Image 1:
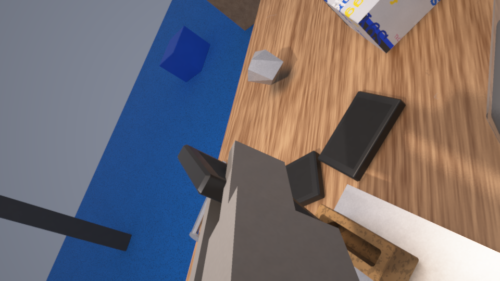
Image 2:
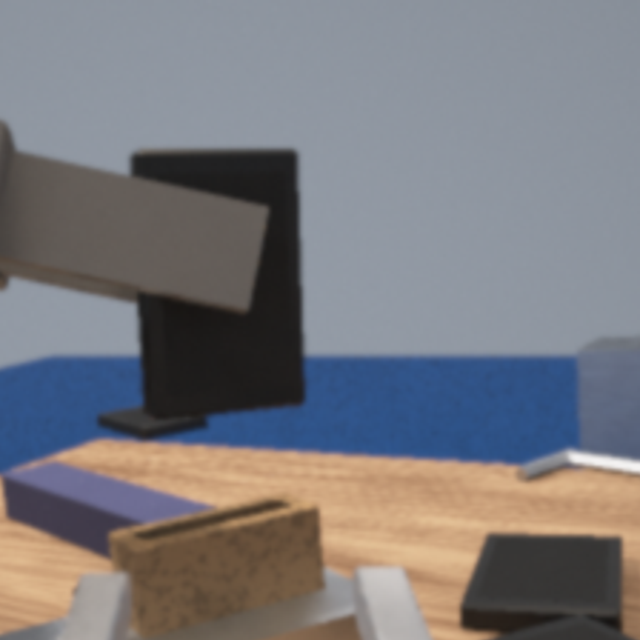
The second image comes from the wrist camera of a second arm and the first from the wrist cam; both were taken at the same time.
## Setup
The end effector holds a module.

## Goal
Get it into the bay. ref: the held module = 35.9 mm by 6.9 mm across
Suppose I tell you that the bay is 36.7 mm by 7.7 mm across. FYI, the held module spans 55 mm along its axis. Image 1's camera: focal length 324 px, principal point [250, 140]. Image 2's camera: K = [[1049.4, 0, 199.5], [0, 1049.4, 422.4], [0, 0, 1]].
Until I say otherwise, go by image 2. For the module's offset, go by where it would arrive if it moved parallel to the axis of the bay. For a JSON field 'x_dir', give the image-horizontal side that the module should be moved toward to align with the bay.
left

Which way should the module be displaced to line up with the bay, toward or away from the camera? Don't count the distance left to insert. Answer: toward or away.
toward

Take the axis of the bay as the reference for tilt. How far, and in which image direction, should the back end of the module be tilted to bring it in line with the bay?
3° to the left

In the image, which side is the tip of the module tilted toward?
Left

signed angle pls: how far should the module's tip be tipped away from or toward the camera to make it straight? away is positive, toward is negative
+3°
